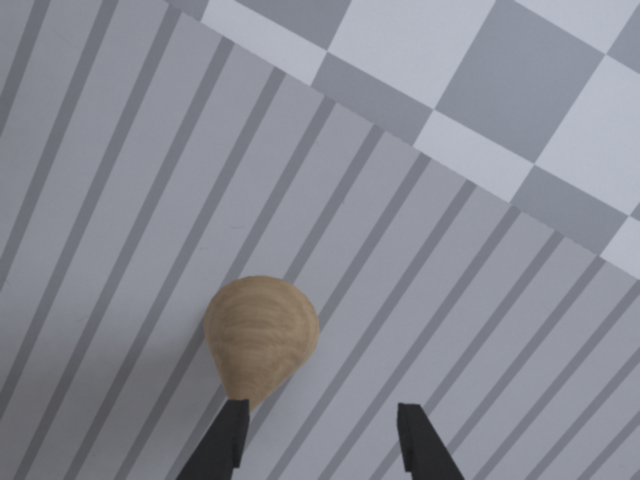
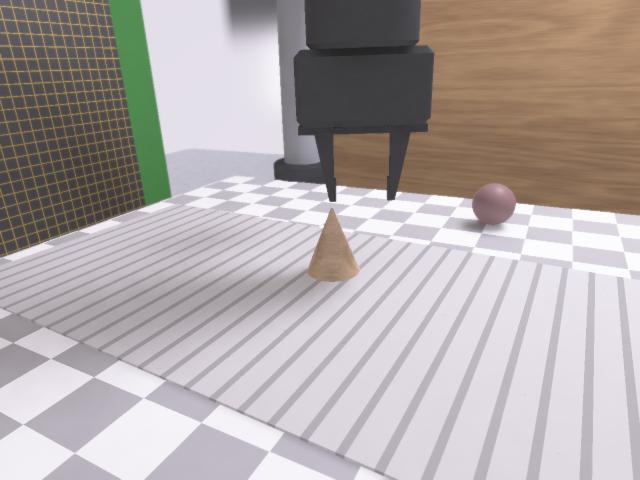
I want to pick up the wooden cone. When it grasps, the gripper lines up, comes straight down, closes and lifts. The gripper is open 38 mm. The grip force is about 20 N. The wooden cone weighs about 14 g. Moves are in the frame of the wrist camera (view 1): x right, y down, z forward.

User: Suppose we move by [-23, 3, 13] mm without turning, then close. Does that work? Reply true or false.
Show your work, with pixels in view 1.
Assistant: Open fingertips: [173, 405] and [308, 408]
Their height above the table: 44 mm
Way in: clear.
The fingers overlap it by 7 mm from their tips.
Width at the pads: 6 mm
Once gripped, the pads press on it about 20° from head-on.
Weight: about 14 g
Center of mass: [256, 348], 0 mm horizontally from the middle of where it's gripped
The pads can hold that.
Answer: true
